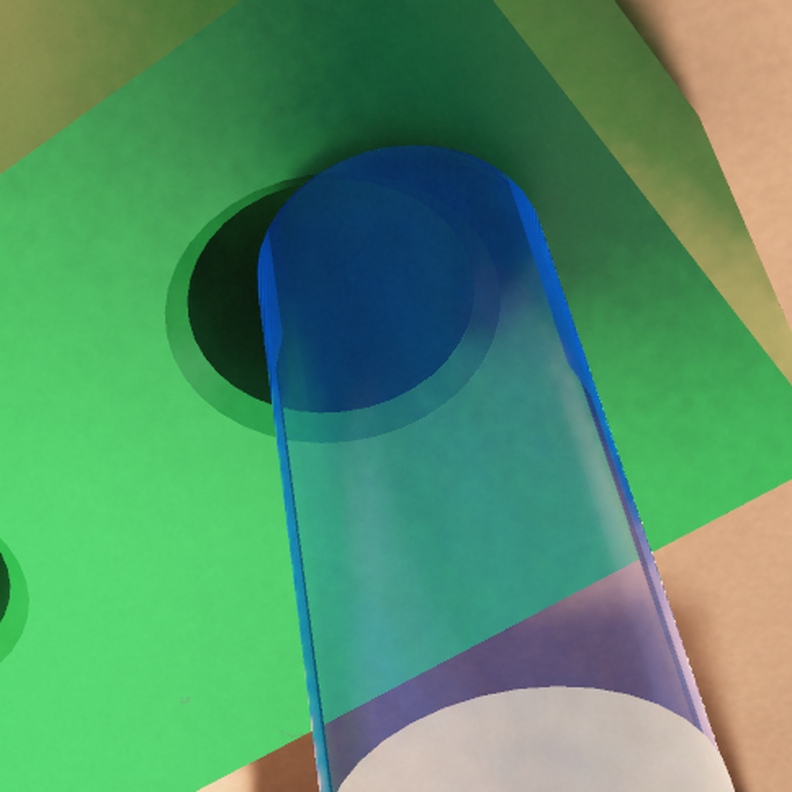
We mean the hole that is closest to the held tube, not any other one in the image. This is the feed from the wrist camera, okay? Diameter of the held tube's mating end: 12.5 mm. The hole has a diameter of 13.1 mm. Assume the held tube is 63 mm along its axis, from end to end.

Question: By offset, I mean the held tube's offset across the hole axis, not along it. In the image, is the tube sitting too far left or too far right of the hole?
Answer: Right

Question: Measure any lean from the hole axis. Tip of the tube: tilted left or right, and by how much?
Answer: Left by 2°

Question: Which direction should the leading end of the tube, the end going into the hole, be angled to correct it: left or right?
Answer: right

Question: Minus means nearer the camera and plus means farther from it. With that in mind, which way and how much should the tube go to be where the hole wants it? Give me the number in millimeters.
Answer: +3 mm

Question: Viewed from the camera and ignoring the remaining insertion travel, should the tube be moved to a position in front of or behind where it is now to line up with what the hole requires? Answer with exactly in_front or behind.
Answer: behind
